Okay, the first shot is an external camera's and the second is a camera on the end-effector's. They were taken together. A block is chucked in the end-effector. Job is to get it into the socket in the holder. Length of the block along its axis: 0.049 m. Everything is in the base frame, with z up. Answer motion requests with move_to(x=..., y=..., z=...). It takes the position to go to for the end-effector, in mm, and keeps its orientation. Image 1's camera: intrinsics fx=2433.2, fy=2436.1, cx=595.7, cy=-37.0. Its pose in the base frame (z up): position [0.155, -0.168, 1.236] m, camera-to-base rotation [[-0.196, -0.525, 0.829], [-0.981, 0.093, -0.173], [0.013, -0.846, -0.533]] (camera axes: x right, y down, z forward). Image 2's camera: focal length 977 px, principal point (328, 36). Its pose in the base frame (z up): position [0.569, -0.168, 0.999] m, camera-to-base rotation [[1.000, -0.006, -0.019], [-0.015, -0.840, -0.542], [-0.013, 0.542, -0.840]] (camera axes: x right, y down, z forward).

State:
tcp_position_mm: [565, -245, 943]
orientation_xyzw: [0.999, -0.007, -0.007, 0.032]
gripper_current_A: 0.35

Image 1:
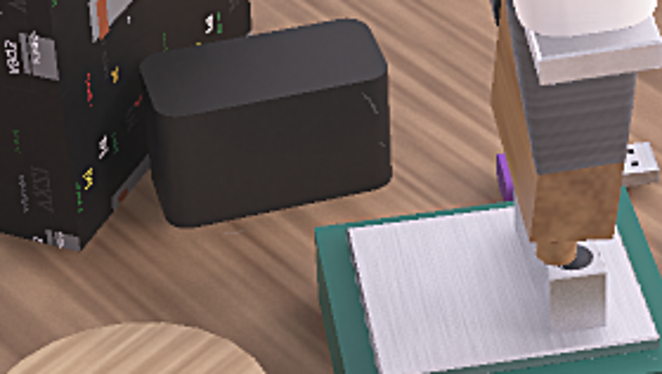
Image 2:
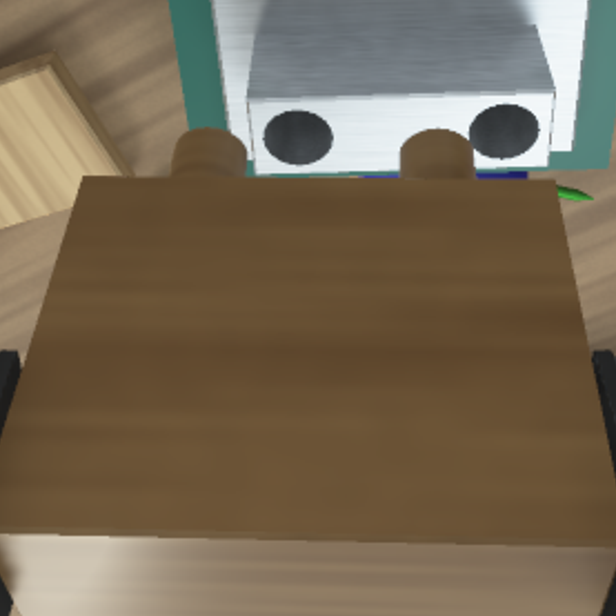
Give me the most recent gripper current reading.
0.35 A
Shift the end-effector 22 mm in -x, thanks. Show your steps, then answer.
Now at [565, -245, 943]
Move by [-22, 0, 0]
x: 565 - 22 = 543
y: -245 + 0 = -245
z: 943 + 0 = 943
=> move_to(x=543, y=-245, z=943)
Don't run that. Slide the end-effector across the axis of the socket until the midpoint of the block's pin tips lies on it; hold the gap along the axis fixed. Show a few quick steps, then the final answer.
Now at [565, -245, 943]
Move by [10, -5, 0]
x: 565 + 10 = 575
y: -245 - 5 = -250
z: 943 + 0 = 943
=> move_to(x=575, y=-250, z=943)
